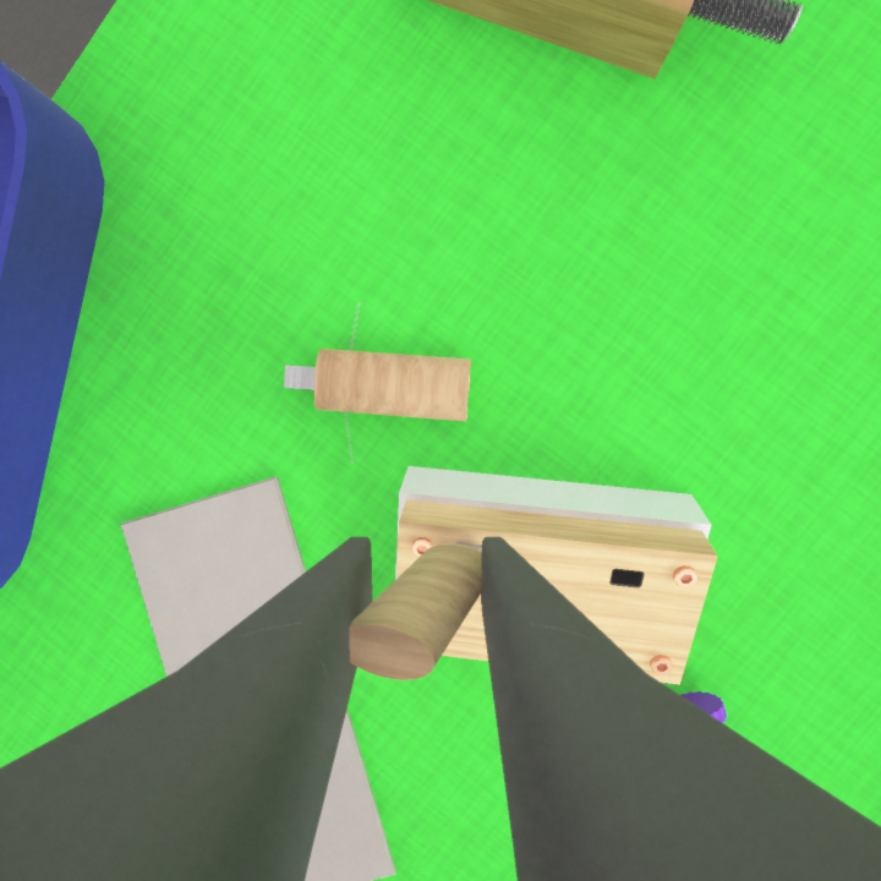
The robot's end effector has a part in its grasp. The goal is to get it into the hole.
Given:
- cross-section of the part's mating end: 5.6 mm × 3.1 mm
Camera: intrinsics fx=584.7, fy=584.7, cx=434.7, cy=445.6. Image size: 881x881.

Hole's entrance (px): (626, 578)
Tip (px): (469, 549)
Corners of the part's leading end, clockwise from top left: (457, 540), (482, 544), (481, 558), (456, 554)
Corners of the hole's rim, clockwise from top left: (613, 569), (643, 572), (640, 587), (610, 583)
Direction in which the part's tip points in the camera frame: [0.32, -0.15, 0.93]
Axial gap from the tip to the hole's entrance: 1 mm
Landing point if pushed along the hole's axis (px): (469, 546)
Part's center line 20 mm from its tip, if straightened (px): (464, 608)
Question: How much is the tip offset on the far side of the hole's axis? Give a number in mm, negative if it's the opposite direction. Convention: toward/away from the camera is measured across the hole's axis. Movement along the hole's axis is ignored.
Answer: -12
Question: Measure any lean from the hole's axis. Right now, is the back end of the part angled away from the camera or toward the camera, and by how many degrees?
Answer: Toward the camera, 15 degrees
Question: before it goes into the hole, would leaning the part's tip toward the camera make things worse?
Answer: no
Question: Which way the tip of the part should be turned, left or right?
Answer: It should be turned to the left.
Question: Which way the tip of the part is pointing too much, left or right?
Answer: It points too much to the right.
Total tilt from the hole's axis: 18°
